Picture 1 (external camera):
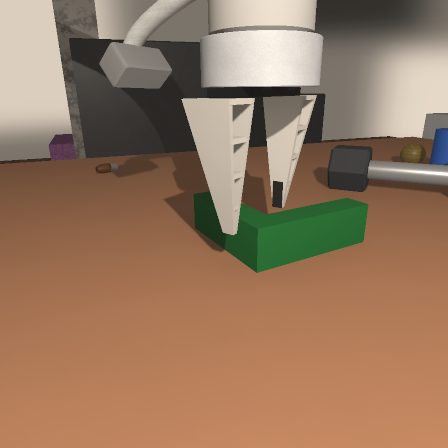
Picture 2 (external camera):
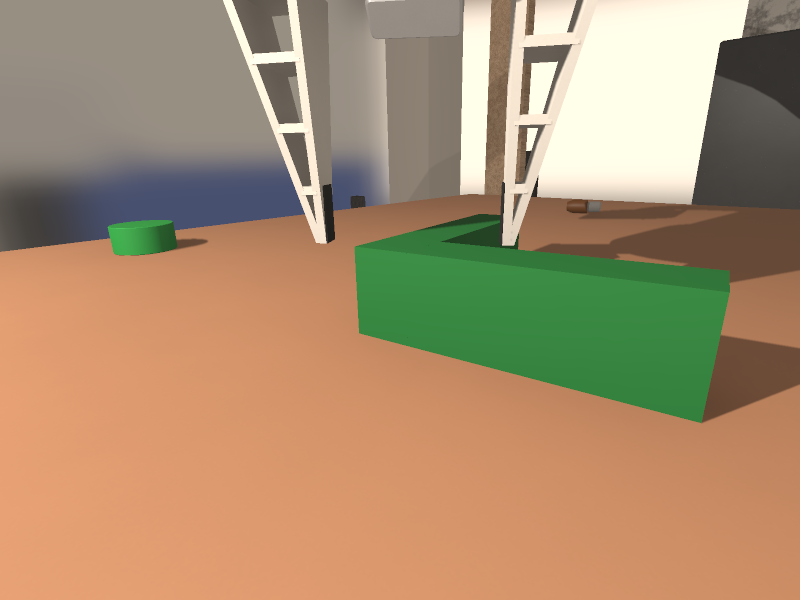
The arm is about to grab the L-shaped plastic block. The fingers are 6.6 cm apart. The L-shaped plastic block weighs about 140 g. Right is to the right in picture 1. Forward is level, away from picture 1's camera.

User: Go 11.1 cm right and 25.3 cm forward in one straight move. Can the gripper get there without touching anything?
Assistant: No
